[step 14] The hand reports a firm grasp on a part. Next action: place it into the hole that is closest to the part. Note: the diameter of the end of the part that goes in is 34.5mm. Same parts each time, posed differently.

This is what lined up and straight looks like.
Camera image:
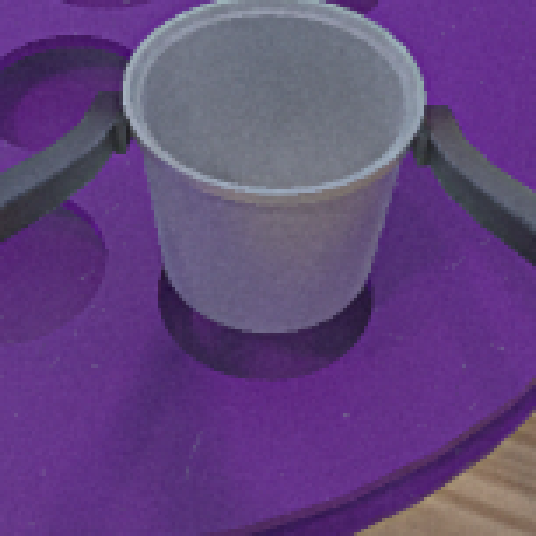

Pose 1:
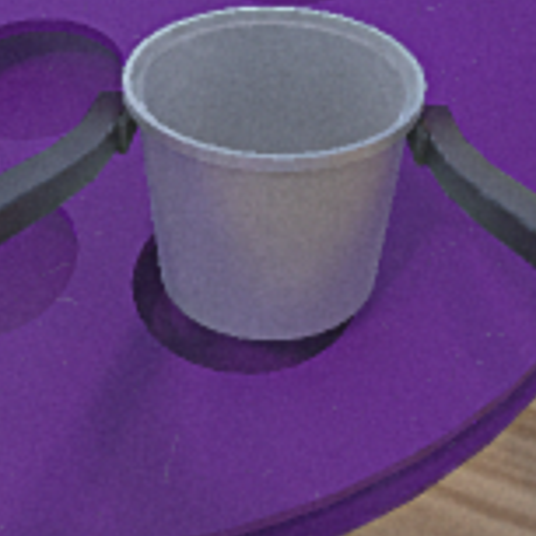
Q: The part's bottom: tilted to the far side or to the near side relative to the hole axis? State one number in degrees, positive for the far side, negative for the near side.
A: -10
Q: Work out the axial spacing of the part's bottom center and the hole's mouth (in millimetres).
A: 3.6 mm

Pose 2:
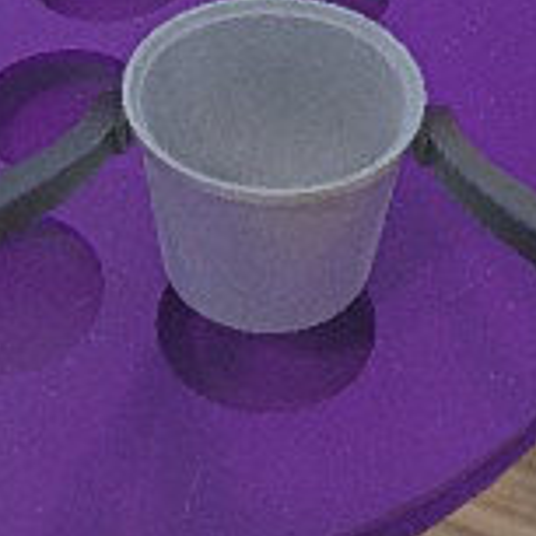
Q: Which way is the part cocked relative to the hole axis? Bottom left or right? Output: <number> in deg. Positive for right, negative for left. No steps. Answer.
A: 0
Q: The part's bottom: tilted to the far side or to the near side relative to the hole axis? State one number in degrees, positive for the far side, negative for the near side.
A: -1
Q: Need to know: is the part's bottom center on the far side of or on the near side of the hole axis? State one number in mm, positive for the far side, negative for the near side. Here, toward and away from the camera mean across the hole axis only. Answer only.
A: 6.0
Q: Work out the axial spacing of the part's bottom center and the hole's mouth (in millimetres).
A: 11.6 mm

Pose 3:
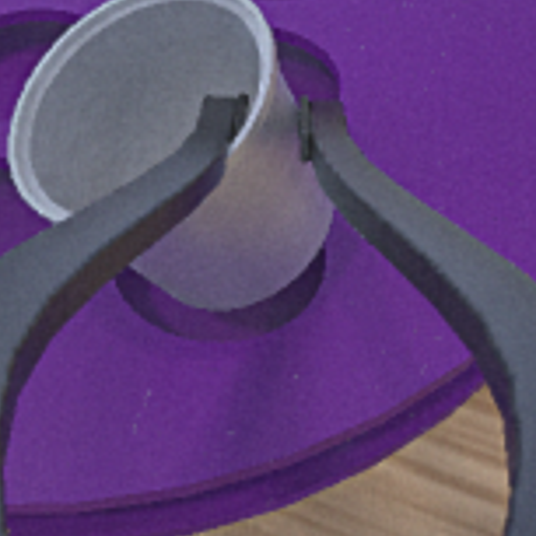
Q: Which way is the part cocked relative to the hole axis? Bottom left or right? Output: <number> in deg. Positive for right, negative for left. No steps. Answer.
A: 25
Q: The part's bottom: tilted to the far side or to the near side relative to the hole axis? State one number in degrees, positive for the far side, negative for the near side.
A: 10
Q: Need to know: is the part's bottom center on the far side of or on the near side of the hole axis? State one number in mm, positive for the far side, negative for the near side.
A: -0.1
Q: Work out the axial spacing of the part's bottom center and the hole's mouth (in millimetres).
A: 10.3 mm

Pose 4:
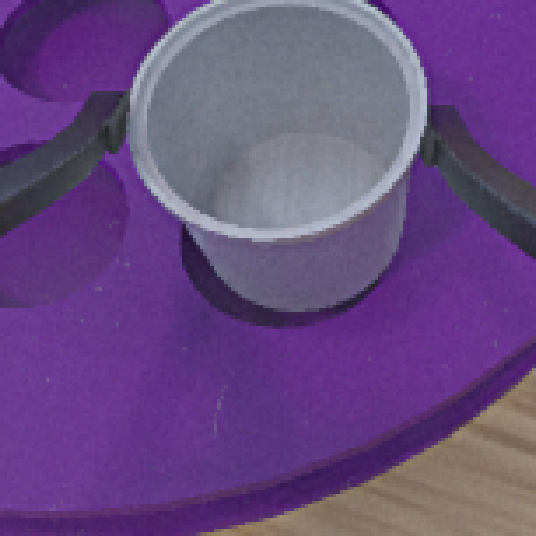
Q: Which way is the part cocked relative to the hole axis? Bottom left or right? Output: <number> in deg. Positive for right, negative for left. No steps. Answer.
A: 4
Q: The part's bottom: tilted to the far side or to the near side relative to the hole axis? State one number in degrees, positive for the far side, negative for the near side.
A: 8
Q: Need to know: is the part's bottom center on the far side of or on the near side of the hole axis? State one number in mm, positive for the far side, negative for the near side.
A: -0.2
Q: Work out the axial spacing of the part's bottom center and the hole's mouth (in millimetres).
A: 5.1 mm

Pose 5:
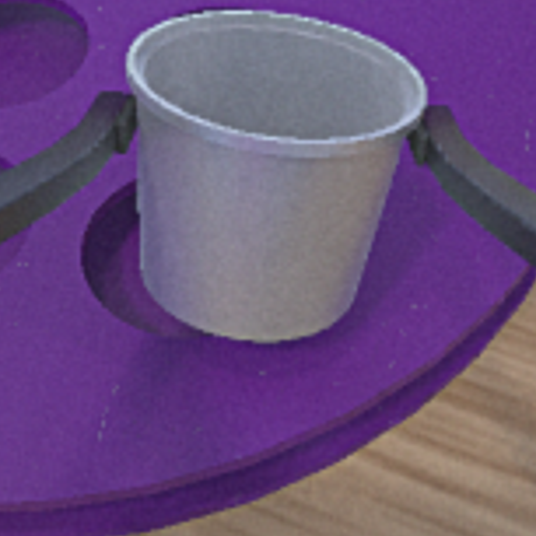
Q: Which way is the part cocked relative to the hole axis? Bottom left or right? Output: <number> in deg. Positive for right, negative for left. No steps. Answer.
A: -7
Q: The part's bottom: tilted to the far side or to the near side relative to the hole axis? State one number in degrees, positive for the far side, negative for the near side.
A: -18
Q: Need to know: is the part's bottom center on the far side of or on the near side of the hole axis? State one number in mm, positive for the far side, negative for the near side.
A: -12.4
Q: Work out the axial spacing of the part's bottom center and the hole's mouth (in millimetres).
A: 9.3 mm
